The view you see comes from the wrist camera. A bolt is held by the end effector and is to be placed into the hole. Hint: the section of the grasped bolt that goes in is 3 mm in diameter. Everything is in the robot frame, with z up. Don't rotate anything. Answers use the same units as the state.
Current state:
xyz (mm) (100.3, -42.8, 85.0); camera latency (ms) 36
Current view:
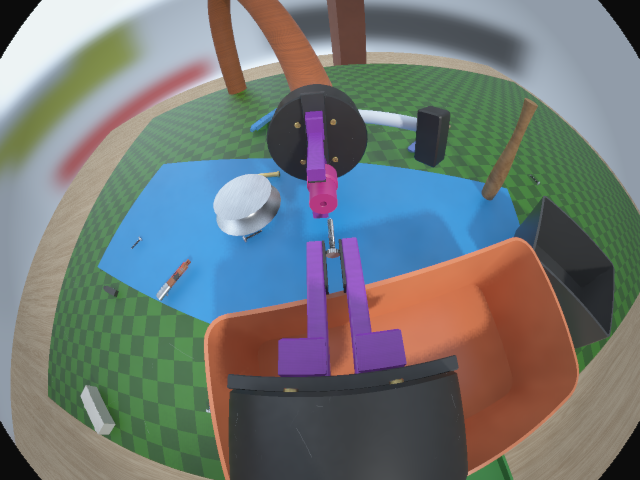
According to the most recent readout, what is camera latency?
36 ms
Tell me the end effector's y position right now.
-42.8
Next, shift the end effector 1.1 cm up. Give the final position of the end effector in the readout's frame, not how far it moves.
(100.3, -42.8, 96.0)
